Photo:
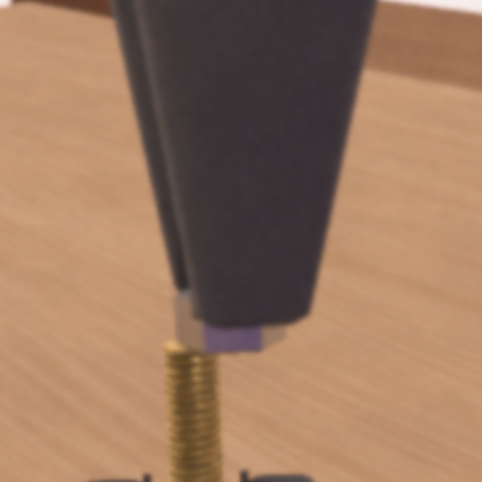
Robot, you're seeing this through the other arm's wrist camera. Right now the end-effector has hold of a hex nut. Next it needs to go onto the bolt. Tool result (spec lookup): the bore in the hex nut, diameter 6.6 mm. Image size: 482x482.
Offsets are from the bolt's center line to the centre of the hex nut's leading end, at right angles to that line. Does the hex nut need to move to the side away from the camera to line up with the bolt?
Yes

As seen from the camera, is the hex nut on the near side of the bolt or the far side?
near

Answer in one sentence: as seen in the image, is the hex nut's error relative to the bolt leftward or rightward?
Its error is rightward.

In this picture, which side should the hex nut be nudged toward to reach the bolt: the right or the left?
It should be nudged toward the left.
